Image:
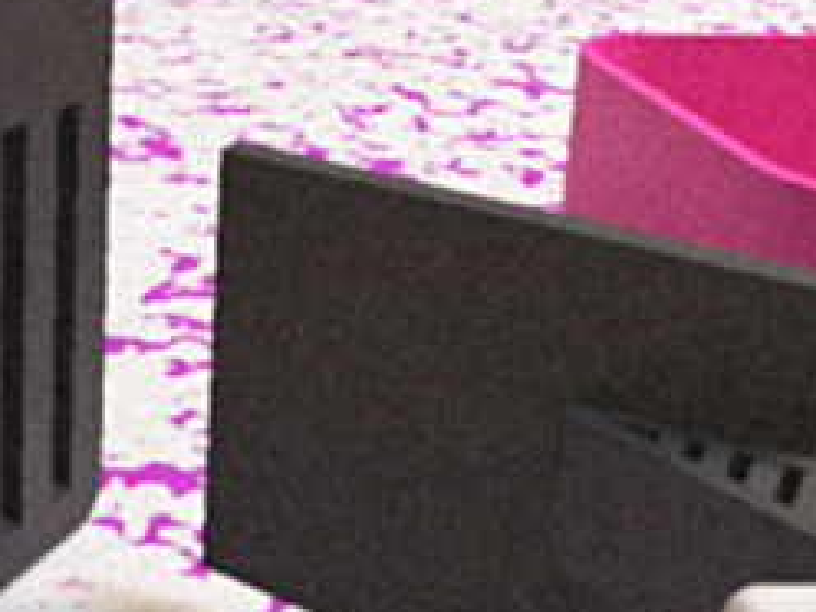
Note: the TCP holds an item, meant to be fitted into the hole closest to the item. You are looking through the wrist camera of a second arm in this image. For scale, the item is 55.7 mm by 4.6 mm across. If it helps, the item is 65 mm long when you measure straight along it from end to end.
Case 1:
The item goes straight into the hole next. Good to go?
Yes. It's lined up and straight, so guide it straight in.
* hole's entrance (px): (64, 308)
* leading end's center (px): (217, 358)
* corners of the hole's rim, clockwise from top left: (56, 110), (80, 101), (71, 489), (50, 506)
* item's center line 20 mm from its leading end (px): (367, 408)
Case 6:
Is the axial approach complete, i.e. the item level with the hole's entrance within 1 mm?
no
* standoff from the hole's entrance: 23 mm
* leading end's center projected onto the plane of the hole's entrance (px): (65, 307)
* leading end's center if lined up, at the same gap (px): (216, 359)
